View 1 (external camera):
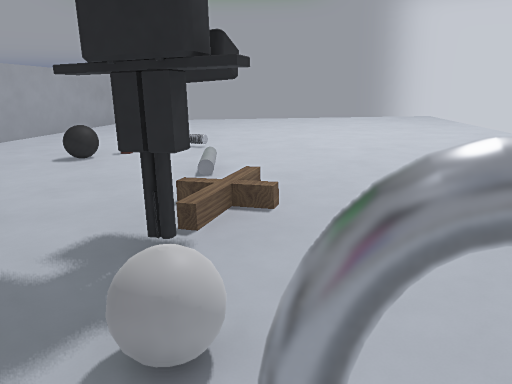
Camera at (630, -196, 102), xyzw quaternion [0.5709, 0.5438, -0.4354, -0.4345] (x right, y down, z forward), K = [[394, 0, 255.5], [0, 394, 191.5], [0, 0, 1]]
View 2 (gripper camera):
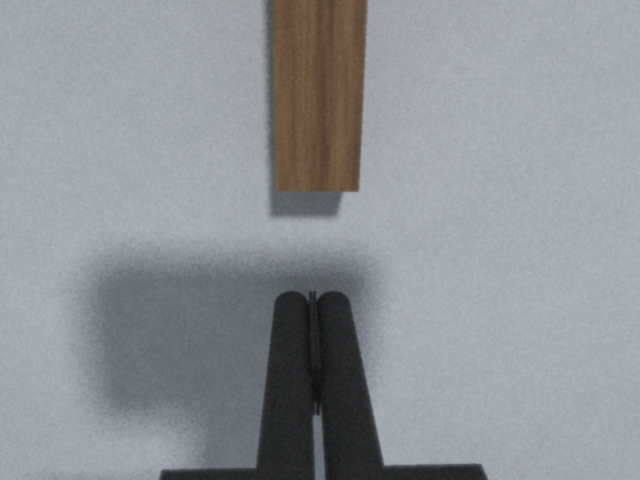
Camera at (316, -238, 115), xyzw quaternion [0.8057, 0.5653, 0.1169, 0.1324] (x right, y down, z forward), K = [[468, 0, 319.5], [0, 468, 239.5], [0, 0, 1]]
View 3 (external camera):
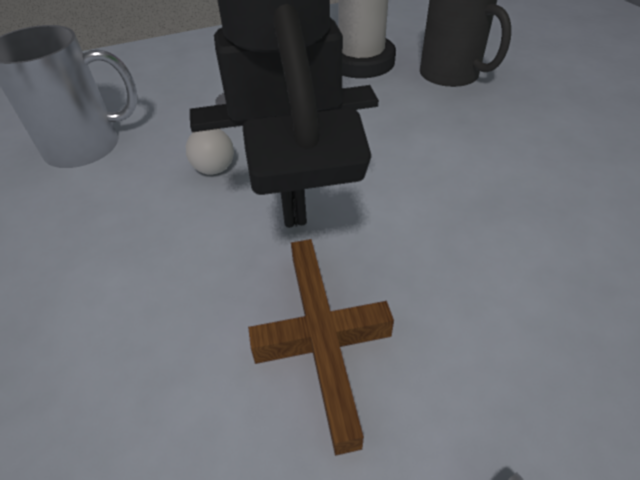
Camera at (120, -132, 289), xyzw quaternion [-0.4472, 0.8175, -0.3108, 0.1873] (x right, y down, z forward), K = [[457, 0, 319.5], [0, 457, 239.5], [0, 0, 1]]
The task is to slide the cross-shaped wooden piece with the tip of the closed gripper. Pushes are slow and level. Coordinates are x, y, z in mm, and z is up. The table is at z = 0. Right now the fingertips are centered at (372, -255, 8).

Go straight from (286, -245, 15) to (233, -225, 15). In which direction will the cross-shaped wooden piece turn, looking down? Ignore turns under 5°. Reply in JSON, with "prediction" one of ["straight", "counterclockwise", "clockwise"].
{"prediction": "clockwise"}
